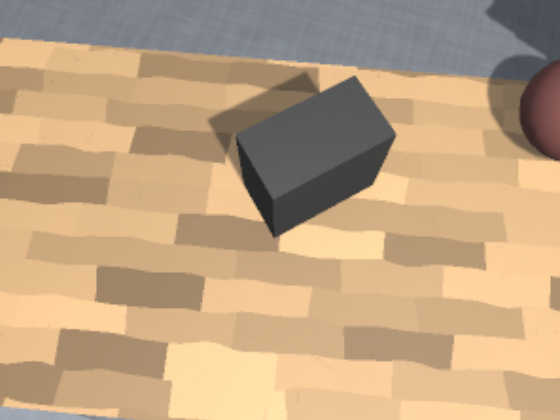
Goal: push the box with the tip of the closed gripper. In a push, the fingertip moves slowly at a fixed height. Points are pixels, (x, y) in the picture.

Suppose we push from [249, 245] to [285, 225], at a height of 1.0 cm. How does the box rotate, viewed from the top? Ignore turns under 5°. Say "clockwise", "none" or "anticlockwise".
anticlockwise
